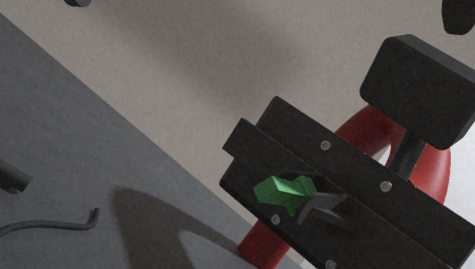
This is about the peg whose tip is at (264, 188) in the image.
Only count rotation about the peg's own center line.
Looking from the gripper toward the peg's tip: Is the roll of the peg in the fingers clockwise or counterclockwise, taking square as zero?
counterclockwise
